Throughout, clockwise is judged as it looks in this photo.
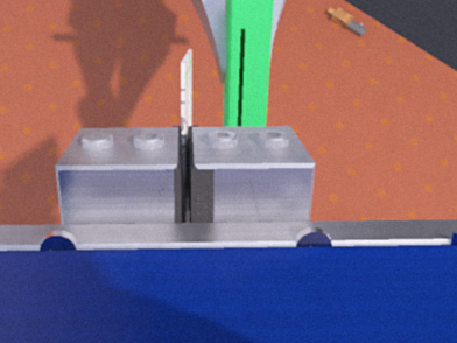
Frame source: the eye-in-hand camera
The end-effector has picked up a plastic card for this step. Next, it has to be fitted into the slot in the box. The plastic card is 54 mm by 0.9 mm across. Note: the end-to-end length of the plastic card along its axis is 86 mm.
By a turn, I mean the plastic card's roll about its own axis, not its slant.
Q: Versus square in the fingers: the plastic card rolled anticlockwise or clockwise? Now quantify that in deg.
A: 0°
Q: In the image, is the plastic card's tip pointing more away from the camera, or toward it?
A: Away
